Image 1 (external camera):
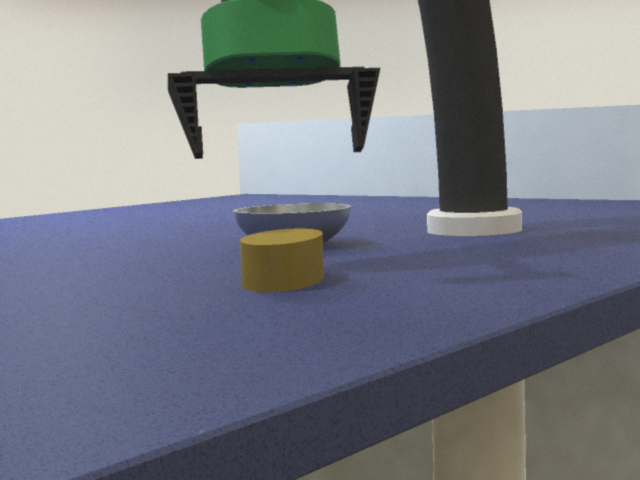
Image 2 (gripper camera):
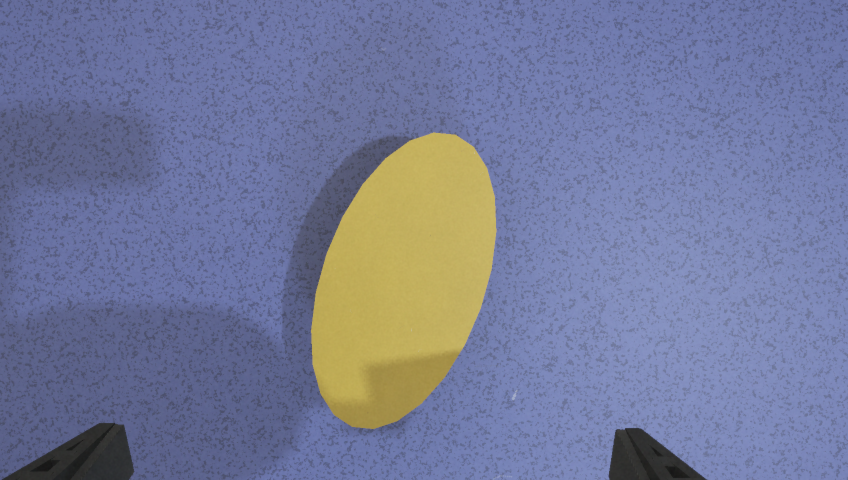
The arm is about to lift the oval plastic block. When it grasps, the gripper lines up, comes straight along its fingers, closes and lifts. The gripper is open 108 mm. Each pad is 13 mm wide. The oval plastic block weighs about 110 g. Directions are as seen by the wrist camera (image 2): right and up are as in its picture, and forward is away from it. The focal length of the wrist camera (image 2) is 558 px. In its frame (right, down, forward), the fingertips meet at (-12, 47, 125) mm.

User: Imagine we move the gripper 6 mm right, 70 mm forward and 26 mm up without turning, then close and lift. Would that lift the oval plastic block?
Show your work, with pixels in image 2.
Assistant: Open fingertips: (251, 298) and (559, 301)
Their height above the table: 16 mm
Way in: clear.
The fingers overlap it by 18 mm from their tips.
Width at the pads: 55 mm
Once gripped, the pads press on it about 5° from head-on.
Weight: about 110 g
Center of mass: (405, 277)
The pads can hold that.
Answer: Yes.
